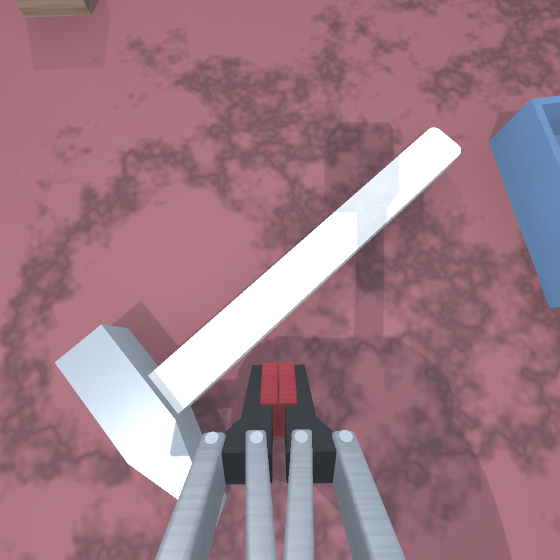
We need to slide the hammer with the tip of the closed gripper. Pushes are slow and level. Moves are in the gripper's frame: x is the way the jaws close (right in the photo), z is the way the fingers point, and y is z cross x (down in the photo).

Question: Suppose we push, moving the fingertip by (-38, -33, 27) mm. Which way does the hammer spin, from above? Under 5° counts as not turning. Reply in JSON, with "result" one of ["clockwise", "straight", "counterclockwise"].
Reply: {"result": "counterclockwise"}

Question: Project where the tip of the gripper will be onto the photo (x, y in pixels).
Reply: (203, 290)

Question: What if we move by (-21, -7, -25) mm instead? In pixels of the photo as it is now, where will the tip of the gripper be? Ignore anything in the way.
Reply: (222, 414)

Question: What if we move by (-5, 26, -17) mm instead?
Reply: (267, 449)

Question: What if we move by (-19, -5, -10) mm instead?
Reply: (234, 388)
